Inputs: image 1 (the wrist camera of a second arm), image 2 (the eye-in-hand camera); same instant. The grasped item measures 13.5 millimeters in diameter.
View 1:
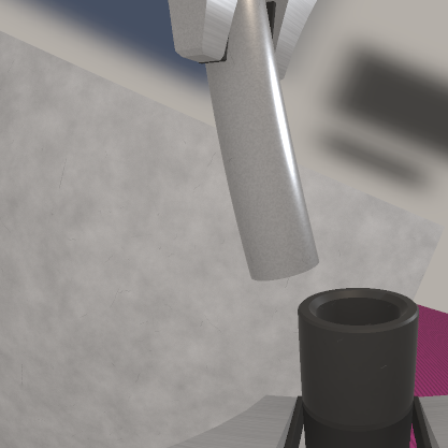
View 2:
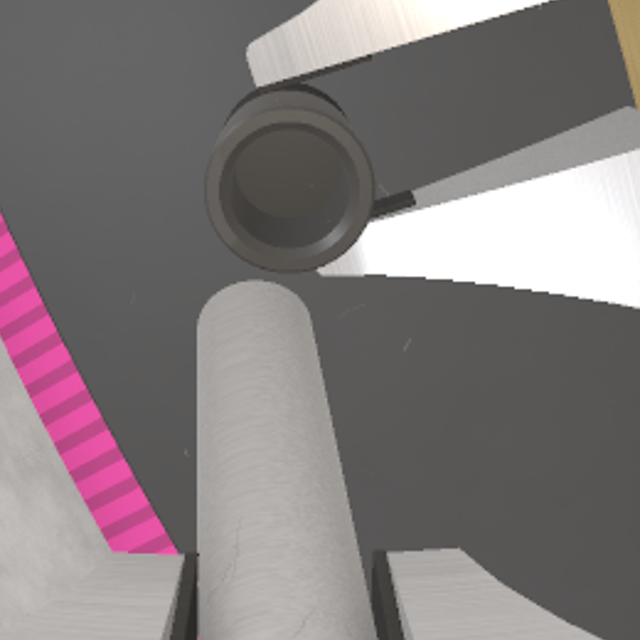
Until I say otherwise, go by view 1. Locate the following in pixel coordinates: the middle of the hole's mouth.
[358, 305]

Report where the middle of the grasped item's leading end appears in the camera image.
[285, 268]

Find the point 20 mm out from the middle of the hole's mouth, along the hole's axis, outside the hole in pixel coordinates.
[359, 188]

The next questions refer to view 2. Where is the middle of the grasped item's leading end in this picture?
[254, 329]

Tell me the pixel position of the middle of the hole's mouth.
[289, 191]

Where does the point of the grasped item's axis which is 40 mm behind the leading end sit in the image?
[280, 582]

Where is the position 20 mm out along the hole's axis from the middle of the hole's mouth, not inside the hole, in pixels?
[291, 234]

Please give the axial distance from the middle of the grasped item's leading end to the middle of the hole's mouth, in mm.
3.9 mm

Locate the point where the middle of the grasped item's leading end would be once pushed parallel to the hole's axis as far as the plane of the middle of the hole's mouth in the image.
[255, 318]

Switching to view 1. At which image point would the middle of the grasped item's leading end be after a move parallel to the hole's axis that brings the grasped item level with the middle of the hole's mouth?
[285, 287]

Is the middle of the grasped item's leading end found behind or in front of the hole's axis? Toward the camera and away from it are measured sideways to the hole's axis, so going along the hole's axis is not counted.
Behind

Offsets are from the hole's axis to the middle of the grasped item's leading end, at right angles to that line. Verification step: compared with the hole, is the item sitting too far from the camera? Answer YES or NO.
YES

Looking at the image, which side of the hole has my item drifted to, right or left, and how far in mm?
Left, 13.0 mm

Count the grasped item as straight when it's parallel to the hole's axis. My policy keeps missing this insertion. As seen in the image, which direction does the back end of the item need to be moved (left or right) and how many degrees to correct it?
Right, 12 degrees

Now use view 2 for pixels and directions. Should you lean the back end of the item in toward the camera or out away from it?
toward

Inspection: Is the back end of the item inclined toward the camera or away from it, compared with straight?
The back end is inclined 12° away from the camera.
